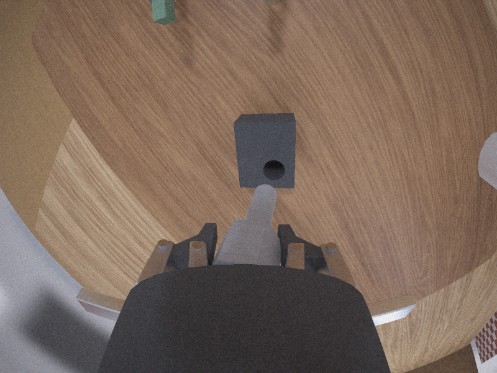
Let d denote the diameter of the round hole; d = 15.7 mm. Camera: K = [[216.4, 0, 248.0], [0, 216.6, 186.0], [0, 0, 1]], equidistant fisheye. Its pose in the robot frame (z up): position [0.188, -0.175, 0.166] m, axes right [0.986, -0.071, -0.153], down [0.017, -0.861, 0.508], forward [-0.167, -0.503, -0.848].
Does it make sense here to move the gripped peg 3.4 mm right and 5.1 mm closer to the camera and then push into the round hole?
Not yet. Swing the gripped peg's back end 4 degrees right, pivoting on its leading end. Then make that move, and push it straight in.

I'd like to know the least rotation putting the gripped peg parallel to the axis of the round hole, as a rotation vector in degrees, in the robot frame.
[1, 4, 0]

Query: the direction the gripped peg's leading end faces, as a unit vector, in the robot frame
[0.06, -0.01, -1.00]

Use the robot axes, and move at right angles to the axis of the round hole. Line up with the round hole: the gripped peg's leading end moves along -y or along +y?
+y

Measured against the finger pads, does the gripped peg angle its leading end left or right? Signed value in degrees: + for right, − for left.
12

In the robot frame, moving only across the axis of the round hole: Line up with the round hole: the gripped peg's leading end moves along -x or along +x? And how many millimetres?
+x, 4.0 mm

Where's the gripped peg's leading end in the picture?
(265, 194)

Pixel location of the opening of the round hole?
(274, 170)

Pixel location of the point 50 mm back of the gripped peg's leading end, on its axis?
(248, 253)

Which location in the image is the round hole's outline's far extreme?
(272, 180)

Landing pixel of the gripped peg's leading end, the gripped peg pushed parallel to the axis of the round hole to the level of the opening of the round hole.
(268, 176)

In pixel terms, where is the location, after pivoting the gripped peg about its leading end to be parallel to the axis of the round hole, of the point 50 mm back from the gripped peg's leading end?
(255, 255)
